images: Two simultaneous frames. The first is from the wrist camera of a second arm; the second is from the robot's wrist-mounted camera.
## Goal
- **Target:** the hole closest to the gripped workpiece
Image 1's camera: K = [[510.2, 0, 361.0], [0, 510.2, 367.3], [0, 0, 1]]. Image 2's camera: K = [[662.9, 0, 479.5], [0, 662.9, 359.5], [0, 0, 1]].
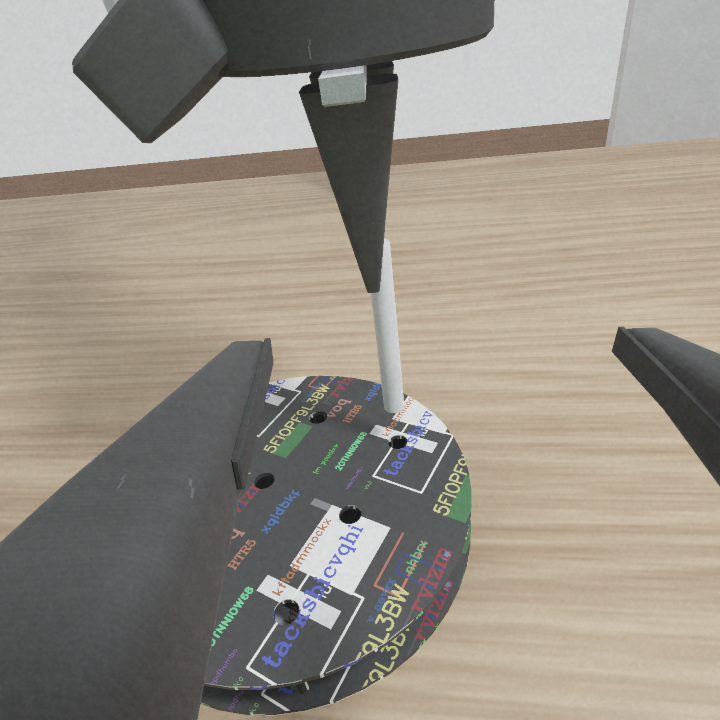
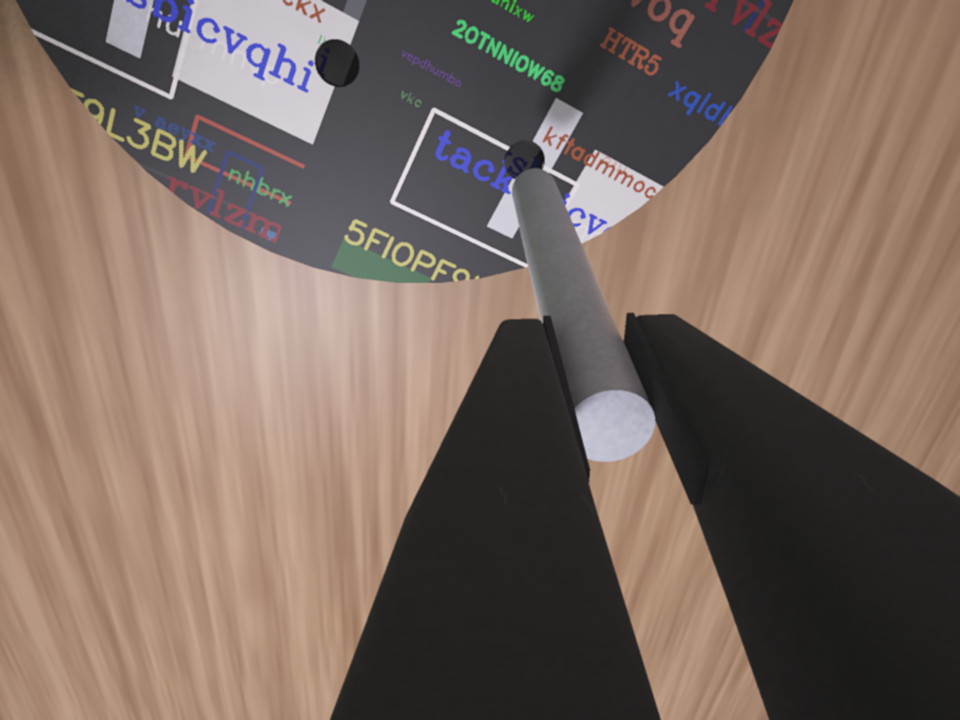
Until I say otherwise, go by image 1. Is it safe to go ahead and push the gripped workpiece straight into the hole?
Yes. It's lined up and straight, so slide it straight in.
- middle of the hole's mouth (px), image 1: (397, 441)
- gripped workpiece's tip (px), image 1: (394, 406)
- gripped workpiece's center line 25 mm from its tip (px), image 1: (389, 360)
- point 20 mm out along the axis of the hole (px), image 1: (394, 409)
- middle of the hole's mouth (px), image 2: (524, 161)
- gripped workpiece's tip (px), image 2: (534, 190)
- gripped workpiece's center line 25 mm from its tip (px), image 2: (549, 238)
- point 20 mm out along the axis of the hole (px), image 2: (533, 188)
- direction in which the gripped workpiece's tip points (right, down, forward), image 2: [-0.03, -0.52, 0.85]
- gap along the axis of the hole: 21.6 mm
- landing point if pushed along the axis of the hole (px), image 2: (524, 161)
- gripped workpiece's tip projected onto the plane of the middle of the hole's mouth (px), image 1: (397, 441)
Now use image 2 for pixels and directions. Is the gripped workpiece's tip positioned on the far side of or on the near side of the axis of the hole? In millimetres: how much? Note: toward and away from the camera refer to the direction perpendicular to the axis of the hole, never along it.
0.0 mm
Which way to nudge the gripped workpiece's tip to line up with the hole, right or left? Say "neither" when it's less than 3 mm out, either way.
neither
